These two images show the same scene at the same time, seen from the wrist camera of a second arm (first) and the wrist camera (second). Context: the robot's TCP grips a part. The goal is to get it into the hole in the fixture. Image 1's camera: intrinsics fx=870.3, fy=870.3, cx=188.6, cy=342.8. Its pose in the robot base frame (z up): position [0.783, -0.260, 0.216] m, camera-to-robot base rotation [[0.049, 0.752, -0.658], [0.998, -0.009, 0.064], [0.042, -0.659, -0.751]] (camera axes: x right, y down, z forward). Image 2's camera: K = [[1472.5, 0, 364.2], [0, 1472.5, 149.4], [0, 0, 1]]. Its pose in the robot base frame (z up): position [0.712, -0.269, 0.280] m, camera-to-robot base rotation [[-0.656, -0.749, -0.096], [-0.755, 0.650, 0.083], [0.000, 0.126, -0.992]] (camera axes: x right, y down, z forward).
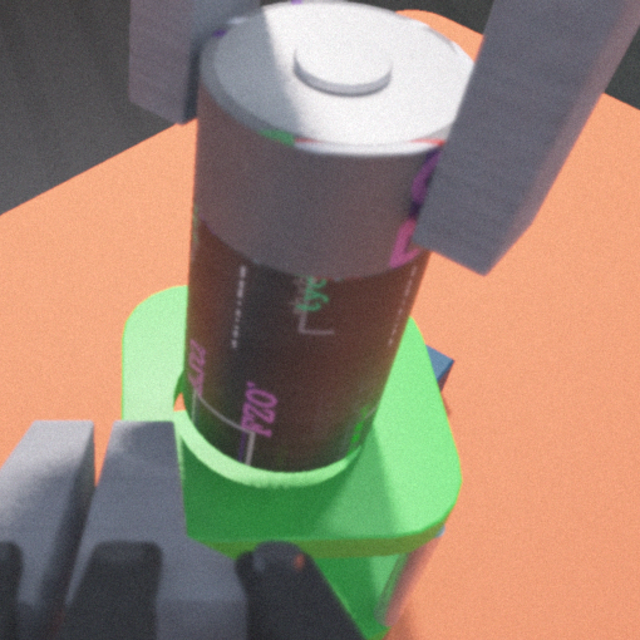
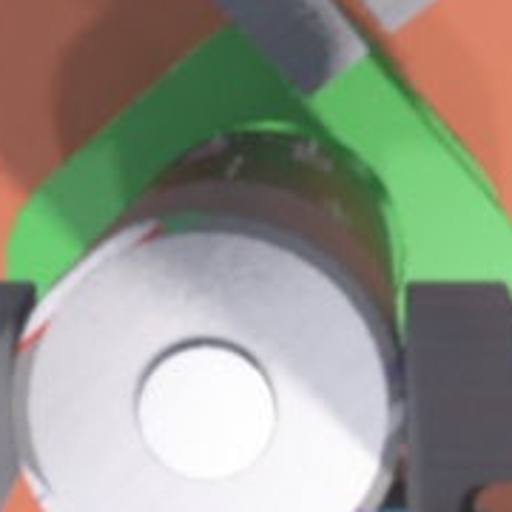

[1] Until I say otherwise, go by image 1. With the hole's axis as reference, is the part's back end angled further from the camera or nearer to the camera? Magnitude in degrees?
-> 0.0°
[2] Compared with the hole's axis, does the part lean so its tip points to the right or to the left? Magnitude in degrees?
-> 0.0°
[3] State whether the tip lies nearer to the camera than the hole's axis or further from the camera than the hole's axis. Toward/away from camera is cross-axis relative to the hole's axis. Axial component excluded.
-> Nearer
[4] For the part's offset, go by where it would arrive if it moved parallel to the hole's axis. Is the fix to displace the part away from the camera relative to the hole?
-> Yes
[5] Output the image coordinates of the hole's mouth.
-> [270, 404]
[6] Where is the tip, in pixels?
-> [278, 391]
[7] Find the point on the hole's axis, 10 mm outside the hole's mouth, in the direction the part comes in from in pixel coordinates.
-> [277, 367]
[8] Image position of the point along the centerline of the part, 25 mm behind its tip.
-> [299, 287]
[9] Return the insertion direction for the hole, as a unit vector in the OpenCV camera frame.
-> [-0.04, 0.66, 0.75]
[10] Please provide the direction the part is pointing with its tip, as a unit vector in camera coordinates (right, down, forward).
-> [-0.04, 0.66, 0.75]
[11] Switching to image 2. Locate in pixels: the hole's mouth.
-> [271, 254]
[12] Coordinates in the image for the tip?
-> [260, 260]
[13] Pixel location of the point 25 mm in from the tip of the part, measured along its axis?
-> [243, 307]
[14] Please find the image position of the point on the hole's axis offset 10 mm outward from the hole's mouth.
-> [266, 271]
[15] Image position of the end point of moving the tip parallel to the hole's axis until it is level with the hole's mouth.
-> [262, 253]
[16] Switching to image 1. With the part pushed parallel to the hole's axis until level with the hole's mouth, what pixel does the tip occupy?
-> [275, 408]
